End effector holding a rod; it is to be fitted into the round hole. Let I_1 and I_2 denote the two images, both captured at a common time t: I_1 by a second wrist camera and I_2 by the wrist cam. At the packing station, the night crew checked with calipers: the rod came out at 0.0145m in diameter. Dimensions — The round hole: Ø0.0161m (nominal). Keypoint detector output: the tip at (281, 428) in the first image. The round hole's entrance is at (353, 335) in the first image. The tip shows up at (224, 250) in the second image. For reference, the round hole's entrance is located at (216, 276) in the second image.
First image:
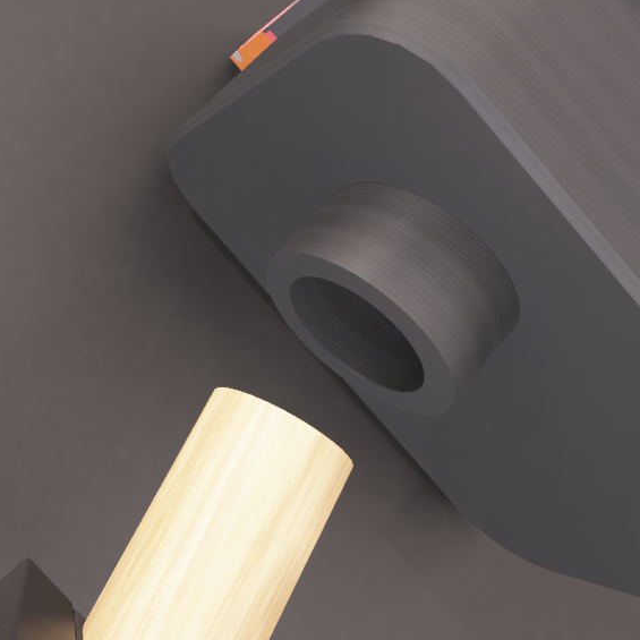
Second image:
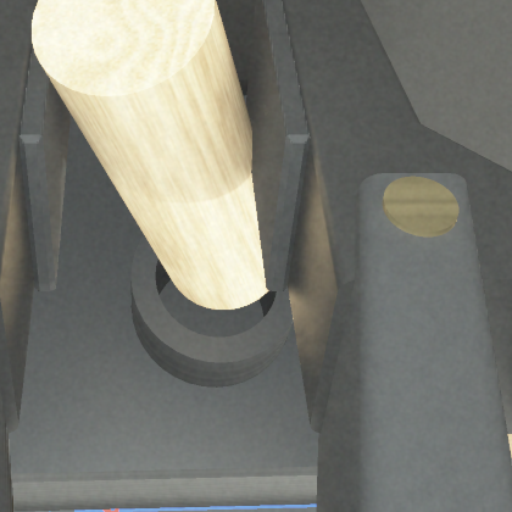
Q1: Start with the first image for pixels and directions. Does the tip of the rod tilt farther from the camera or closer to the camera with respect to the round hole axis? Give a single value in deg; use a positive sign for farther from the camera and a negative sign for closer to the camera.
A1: -4
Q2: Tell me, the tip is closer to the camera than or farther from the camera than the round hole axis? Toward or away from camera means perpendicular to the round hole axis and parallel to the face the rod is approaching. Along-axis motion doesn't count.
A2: Closer
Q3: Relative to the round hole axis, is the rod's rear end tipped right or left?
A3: Right
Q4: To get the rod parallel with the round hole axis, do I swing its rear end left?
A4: Yes
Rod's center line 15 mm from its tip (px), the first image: (205, 573)
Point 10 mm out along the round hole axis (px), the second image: (221, 246)
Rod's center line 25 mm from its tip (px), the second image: (184, 158)
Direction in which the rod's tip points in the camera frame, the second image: [0.23, 0.54, 0.81]
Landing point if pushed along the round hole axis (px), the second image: (217, 289)
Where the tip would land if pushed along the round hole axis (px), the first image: (363, 334)
